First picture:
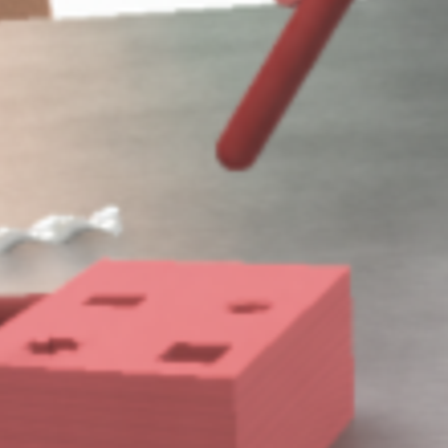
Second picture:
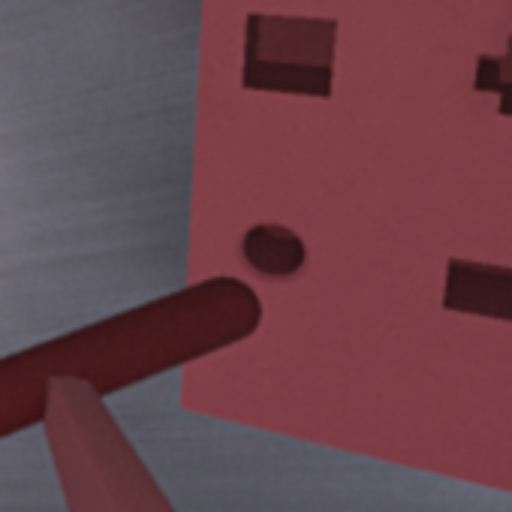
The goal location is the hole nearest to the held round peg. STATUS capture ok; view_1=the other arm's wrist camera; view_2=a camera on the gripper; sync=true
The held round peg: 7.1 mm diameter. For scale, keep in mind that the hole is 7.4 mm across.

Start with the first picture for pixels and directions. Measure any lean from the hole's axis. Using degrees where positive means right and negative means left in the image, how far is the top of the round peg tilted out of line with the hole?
32.3°
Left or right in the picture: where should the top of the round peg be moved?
Left
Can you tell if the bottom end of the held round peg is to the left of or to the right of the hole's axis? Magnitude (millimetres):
2.4 mm left
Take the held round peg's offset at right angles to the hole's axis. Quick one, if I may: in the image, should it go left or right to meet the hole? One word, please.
right
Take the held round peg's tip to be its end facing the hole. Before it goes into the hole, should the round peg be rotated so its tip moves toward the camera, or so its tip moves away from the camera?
It should be rotated so its tip moves toward the camera.
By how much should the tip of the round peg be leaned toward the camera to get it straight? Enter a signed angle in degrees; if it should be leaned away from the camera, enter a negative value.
9.9°
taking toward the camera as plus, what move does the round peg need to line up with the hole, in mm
-5.4 mm
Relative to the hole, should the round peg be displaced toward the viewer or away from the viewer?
Away from the viewer
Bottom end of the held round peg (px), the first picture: (226, 167)
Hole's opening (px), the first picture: (248, 305)
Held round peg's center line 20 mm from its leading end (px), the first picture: (289, 62)
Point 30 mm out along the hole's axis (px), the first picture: (239, 128)
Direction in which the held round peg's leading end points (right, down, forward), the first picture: [-0.46, 0.77, 0.43]
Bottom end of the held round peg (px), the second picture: (249, 299)
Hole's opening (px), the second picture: (272, 252)
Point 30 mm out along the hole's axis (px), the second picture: (232, 368)
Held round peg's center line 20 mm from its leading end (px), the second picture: (107, 355)
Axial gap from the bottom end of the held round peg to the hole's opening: 24.7 mm
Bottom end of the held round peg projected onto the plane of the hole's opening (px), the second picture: (280, 211)
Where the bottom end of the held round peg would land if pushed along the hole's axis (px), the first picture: (234, 315)
